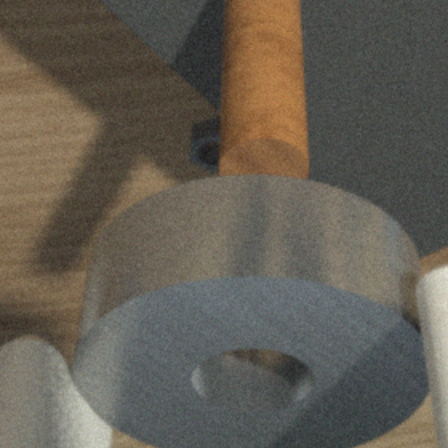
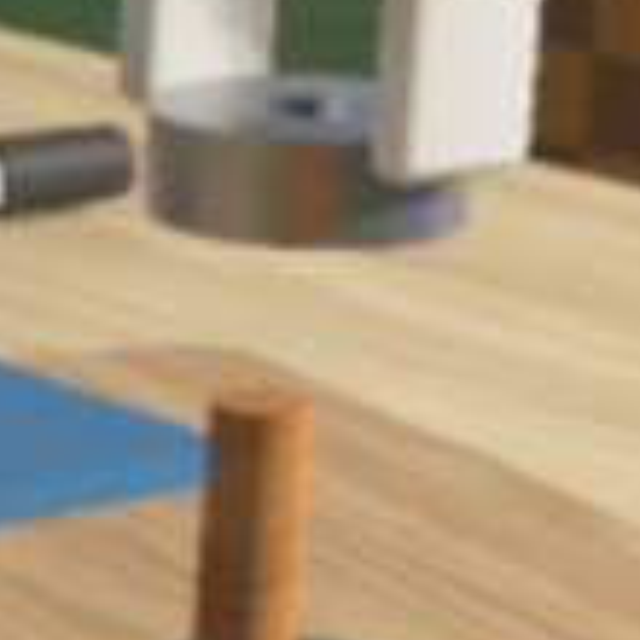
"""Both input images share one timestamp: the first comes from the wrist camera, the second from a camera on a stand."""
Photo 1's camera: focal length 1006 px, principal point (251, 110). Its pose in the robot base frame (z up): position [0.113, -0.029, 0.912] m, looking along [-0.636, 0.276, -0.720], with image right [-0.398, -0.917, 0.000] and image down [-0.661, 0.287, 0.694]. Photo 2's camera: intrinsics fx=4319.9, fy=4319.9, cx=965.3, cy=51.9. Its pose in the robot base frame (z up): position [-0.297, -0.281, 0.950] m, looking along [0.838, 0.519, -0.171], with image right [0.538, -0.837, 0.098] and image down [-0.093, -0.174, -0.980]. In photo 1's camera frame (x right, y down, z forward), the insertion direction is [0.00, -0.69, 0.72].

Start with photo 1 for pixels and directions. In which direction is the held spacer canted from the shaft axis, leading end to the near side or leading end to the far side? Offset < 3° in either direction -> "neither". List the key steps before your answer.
Leading end at (253, 281)
10 mm back along its center line: (253, 369)
If it were straight, that would be at (254, 368)
The difference has a component of 1.4 px to the far side
At about 5.77 px/mm, that's 1.4 / 5.77 = 0.2 mm
Its rear end leans asin(0.2 / 10) = 1° that way, so its leading end points to the near side
Answer: neither

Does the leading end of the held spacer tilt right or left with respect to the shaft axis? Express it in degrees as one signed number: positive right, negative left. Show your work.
Leading end at (253, 281)
10 mm back along its center line: (253, 369)
If it were straight, that would be at (254, 368)
The difference has a component of 0.9 px left
At about 10.65 px/mm, that's 0.9 / 10.65 = 0.1 mm
Its rear end leans asin(0.1 / 10) = 1° that way, so its leading end points right
Answer: 1

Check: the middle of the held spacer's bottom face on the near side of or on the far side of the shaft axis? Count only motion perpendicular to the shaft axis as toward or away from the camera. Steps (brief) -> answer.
Photo 1: leading end at (253, 281), shaft at (264, 169)
Photo 2: leading end at (306, 214), shaft at (260, 400)
Let g be the gap along the axis, d the offset away from photo 1's camera, and s the offset to the right in photo 1
s ≈ -1.2 mm
In photo 1 it looks 11.2 mm out along the axis: 0.73 g + 0.68 d = 11.2
In photo 2 it looks 19.3 mm out along the axis: 0.97 g - 0.12 d - 0.23 s = 19.3
Solving: g = 19.1 mm, d = -4.0 mm
Answer: Near side
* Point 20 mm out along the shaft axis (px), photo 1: (265, 312)
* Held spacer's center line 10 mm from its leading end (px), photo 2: (311, 119)
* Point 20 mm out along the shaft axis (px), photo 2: (274, 210)
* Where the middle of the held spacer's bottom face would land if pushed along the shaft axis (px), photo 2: (293, 394)
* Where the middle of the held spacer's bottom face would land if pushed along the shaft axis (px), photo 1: (253, 144)

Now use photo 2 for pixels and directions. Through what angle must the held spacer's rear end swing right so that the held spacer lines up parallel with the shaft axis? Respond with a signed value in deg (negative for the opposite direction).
1
